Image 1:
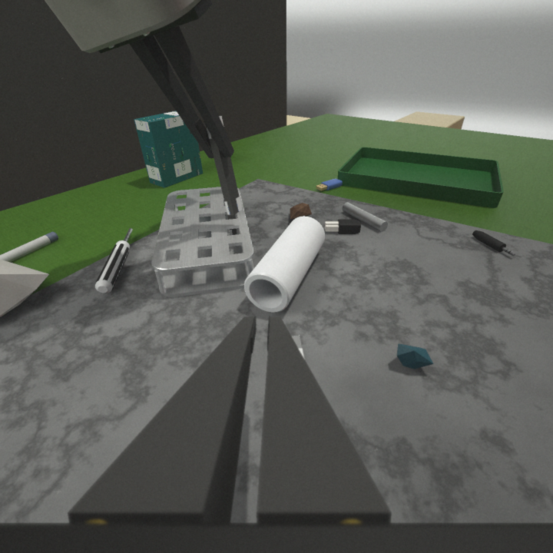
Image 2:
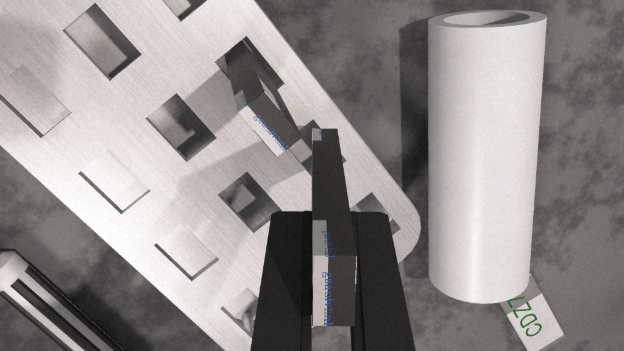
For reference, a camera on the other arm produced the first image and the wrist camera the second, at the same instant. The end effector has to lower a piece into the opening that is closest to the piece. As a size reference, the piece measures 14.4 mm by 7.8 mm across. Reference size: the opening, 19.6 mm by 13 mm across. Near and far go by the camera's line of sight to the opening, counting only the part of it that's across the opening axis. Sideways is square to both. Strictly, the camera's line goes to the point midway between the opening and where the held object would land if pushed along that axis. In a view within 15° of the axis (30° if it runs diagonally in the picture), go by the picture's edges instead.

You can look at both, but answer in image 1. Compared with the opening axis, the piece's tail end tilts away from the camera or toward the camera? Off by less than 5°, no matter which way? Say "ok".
away
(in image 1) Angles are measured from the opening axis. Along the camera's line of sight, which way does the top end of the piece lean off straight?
Away from the camera
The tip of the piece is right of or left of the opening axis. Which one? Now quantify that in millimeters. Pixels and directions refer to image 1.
right, 3.5 mm
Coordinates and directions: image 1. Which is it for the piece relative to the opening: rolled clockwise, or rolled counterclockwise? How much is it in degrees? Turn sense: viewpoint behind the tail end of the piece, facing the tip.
clockwise, 38°
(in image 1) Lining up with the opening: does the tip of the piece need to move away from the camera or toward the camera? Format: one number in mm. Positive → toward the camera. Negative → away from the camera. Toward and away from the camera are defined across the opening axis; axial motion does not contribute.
5.3
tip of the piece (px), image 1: [235, 212]
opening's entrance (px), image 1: [233, 230]
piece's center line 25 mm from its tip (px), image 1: [229, 187]
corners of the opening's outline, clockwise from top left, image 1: [226, 226], [239, 225], [240, 234], [227, 235]
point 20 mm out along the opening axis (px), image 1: [231, 212]
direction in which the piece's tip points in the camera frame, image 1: [0.16, 0.86, 0.48]
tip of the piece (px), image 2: [324, 150]
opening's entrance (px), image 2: [315, 152]
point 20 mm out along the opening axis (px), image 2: [326, 172]
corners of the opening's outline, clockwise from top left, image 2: [282, 143], [313, 119], [346, 160], [317, 183]
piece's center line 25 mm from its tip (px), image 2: [326, 177]
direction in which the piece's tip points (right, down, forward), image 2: [0.00, -0.33, 0.94]
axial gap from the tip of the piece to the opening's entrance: 17.1 mm
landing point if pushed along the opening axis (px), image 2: [314, 134]
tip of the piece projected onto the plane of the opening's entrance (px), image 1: [236, 227]
